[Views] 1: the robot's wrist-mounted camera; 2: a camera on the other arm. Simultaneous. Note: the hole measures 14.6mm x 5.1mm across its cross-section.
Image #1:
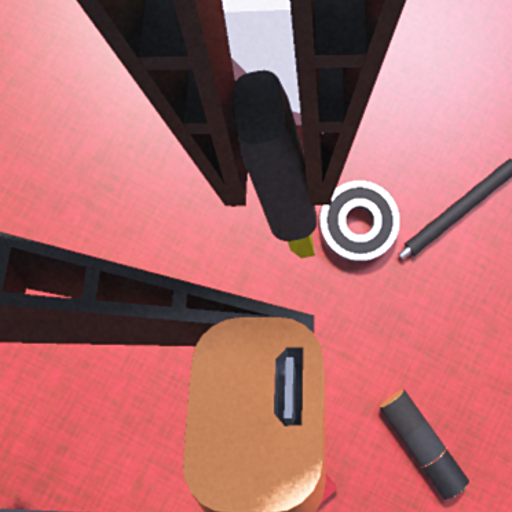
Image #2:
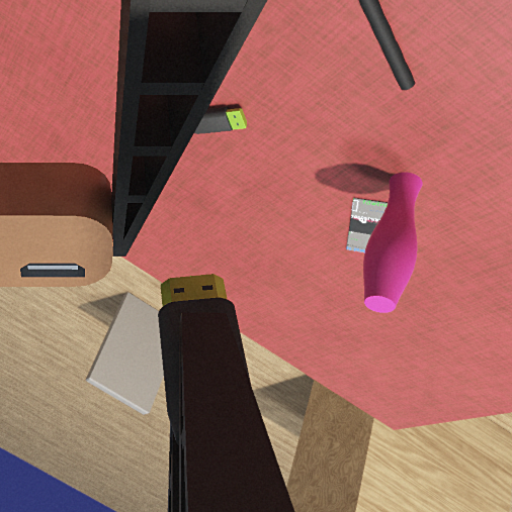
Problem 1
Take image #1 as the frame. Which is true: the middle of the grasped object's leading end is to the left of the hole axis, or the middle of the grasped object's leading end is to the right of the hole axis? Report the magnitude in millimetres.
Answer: 5.9 mm right

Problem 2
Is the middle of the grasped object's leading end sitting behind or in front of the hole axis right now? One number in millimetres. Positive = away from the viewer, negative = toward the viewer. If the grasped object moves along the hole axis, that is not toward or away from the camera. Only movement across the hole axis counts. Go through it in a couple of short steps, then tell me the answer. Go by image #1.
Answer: Image #1: tip at (299,227), hole at (288,385)
Image #2: tip at (191,282), hole at (52,270)
Let g be the gap along the axis, d the offset away from image #1's camera, and s the offset to the right in image #1
s ≈ 5.9 mm
In image #1 it looks 29.2 mm out along the axis: 0.33 g + 0.94 d - 0.05 s = 29.2
In image #2 it looks 1.3 mm out along the axis: 0.78 g - 0.13 d + 0.61 s = 1.3
Solving: g = 2.2 mm, d = 30.6 mm
Answer: +30.6

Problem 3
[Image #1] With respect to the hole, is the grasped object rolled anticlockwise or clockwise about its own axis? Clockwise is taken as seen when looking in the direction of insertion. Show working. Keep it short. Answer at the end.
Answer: Across its tip, its midline runs from (287,229) to (310,224)
Matched to the hole, that would run from (287,227) to (310,226)
So it's rolled about 8° anticlockwise
Answer: anticlockwise

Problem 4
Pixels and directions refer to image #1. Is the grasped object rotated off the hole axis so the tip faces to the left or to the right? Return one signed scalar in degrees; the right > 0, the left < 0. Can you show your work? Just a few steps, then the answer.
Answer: Tip at (299,227)
30 mm back along its center line: (269,138)
If it were straight, that would be at (289,137)
The difference has a component of 20.0 px to the left
At about 6.1 px/mm, that's 20.0 / 6.1 = 3.3 mm
Its rear end leans asin(3.3 / 30) = 6° that way, so its tip points to the right
Answer: +6
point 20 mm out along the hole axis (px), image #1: (280,343)
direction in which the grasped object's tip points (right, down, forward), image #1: [0.12, 0.49, 0.86]
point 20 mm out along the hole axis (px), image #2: (49,346)
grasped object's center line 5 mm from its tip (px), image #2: (193,298)
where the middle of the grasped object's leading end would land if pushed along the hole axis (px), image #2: (190,274)
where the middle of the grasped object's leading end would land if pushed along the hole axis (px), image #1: (299,232)
